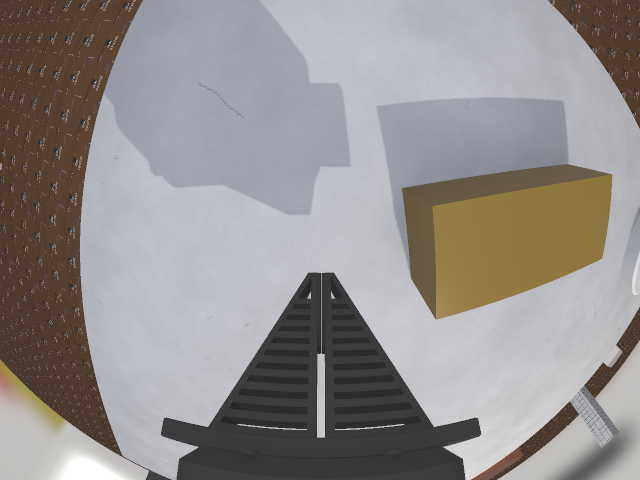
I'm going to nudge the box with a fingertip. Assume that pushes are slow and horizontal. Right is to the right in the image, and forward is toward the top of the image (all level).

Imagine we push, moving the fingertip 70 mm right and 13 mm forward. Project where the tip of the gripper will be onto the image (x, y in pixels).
(479, 249)

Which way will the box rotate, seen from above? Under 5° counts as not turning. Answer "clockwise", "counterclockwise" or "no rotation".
no rotation

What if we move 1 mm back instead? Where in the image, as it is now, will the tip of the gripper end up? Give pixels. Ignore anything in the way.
(321, 280)

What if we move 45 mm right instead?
(425, 276)

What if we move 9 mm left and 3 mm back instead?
(299, 285)
